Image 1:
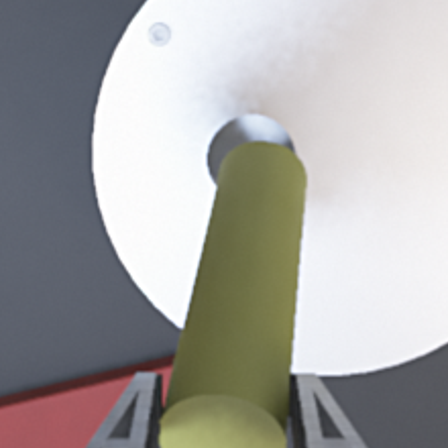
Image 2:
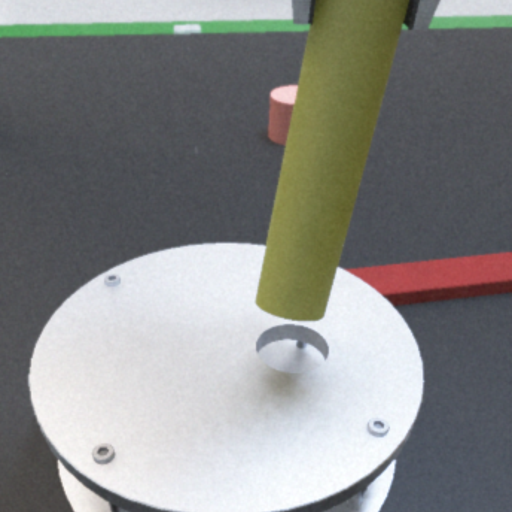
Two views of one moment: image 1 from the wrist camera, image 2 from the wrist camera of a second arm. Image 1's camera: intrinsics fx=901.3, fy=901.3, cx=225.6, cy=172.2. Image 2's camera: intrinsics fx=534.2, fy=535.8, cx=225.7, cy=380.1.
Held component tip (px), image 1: (262, 178)
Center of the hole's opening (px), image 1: (251, 159)
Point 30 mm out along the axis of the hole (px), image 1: (257, 189)
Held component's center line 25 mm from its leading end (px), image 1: (253, 237)
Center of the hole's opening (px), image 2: (292, 347)
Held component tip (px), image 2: (289, 307)
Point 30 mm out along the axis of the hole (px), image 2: (301, 272)
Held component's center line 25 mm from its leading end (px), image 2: (308, 228)
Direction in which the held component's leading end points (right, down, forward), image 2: [-0.16, 0.87, 0.46]
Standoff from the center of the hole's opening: 16 mm
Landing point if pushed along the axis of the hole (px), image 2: (285, 344)
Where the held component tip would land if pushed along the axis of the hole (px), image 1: (259, 164)
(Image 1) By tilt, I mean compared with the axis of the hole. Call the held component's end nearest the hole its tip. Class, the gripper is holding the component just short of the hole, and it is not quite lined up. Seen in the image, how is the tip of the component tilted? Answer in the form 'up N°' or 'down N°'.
up 18°
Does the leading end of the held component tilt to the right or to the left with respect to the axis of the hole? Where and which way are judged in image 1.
Right
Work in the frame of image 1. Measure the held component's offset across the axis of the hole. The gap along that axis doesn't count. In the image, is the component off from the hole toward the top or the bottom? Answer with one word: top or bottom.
bottom
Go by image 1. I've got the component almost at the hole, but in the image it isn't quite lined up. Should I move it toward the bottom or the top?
top
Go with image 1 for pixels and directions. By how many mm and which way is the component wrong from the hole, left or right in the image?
2 mm right
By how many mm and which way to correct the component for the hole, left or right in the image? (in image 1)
2 mm left
